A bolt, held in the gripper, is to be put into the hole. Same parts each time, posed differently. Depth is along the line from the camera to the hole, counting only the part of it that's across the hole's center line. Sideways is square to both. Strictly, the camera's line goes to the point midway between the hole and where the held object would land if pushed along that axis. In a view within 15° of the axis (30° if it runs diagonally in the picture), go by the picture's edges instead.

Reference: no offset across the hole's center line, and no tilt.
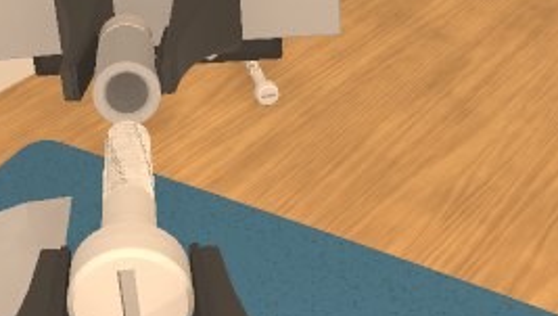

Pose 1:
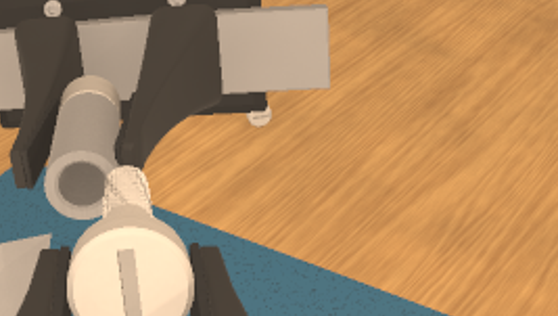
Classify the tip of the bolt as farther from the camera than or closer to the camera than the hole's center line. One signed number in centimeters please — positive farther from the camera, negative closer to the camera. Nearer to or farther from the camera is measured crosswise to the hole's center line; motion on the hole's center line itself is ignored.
-0.19
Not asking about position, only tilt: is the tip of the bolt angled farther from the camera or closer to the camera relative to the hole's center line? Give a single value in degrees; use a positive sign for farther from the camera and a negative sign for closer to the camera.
12
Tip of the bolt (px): (126, 186)

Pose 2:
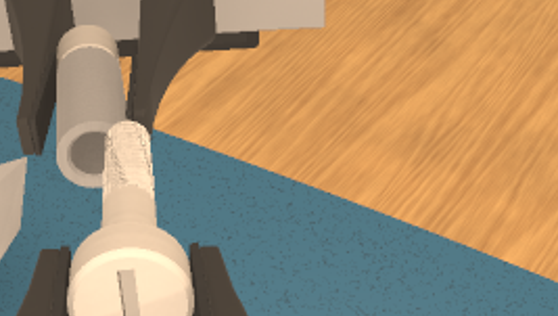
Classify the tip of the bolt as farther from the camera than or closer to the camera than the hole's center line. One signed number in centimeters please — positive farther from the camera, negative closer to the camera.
-0.33
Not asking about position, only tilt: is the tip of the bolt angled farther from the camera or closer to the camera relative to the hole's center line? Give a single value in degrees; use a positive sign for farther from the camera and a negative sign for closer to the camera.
9
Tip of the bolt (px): (127, 140)

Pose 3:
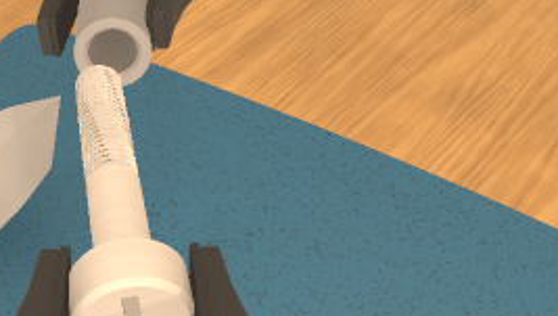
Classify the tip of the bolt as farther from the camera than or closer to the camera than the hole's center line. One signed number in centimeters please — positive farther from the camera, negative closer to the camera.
0.05
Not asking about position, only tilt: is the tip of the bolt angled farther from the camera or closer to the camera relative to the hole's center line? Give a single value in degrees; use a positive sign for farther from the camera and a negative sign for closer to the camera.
-4
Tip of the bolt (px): (97, 83)

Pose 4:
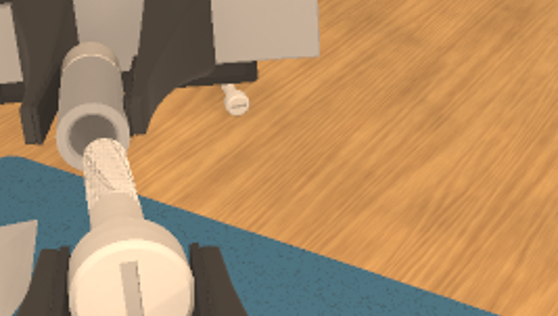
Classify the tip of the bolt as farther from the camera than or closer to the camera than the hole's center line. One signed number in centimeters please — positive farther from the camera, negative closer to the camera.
0.02
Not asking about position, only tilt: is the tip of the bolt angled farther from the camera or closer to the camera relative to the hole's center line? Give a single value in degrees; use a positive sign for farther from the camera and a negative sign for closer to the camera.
4
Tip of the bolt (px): (104, 158)

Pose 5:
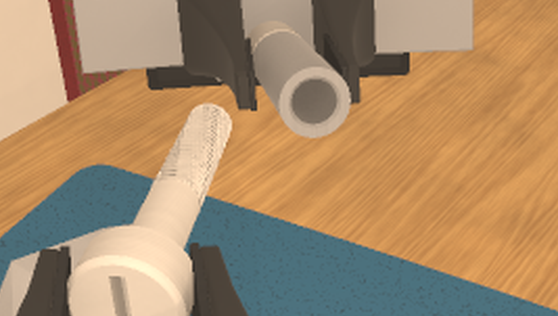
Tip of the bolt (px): (210, 123)

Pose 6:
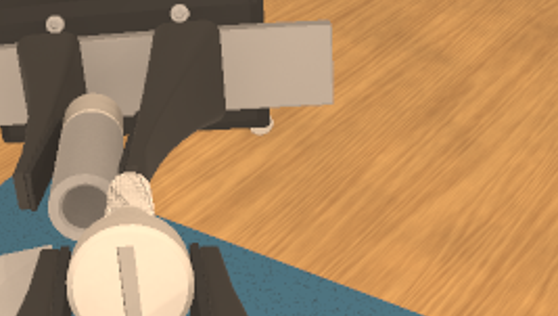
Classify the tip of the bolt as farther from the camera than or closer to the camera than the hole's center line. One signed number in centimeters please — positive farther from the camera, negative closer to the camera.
-0.41
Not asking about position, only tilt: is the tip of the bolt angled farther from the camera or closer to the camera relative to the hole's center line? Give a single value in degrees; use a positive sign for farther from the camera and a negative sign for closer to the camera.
14
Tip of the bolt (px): (129, 192)

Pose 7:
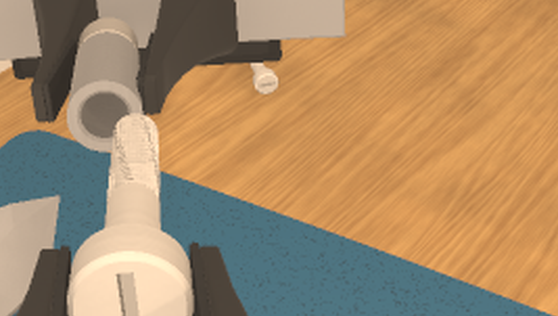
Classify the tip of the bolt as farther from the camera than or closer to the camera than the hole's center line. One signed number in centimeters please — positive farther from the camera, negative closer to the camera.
0.03
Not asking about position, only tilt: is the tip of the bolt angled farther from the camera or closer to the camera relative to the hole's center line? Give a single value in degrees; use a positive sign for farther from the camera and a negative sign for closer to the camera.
0
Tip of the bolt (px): (135, 133)
